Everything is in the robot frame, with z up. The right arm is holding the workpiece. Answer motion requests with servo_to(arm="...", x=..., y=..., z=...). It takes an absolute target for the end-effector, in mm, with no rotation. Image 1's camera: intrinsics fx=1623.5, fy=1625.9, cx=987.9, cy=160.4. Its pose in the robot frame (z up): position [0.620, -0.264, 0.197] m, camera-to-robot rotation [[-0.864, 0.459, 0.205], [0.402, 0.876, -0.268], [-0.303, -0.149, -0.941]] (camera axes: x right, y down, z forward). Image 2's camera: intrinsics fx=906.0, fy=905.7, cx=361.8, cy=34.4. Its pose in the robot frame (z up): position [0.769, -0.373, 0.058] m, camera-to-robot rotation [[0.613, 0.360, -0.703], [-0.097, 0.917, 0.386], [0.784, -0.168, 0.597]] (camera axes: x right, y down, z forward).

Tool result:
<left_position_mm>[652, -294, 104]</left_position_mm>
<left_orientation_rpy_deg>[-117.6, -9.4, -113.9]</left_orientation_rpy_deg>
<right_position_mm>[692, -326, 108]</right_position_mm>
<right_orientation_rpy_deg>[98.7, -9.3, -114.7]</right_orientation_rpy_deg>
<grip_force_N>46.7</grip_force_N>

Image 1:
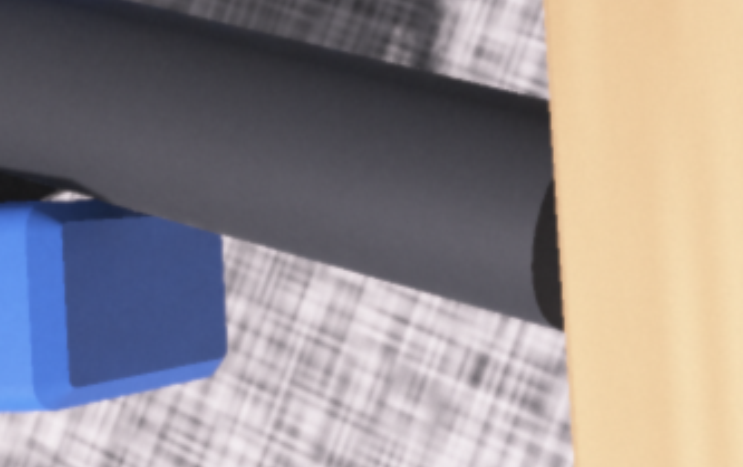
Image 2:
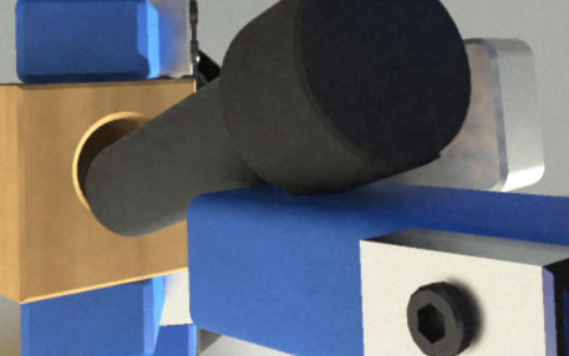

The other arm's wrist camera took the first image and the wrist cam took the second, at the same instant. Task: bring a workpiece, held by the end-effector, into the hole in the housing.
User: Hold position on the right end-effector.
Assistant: servo_to(arm="right", x=692, y=-326, z=108)
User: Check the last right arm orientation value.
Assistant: [98.7, -9.3, -114.7]
